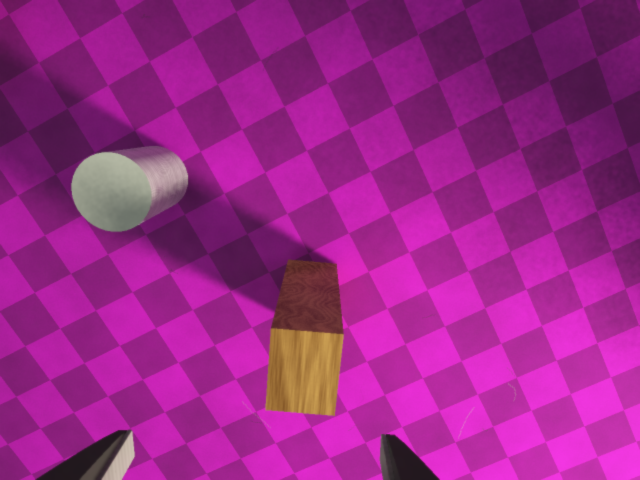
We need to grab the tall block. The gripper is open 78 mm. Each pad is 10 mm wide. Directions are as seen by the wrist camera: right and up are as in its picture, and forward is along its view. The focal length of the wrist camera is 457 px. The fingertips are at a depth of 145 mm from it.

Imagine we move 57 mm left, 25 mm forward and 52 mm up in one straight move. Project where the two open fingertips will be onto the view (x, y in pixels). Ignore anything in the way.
(7, 272) and (217, 276)

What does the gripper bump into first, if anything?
Nothing

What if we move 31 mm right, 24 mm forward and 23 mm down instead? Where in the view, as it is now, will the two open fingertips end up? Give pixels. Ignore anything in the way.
(244, 474) and (454, 478)

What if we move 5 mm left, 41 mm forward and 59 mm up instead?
(162, 251) and (353, 254)

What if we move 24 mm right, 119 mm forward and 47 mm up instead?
(258, 269) and (394, 271)

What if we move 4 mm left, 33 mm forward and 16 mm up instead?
(157, 365) and (358, 368)

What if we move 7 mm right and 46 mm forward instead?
(195, 394) and (382, 397)
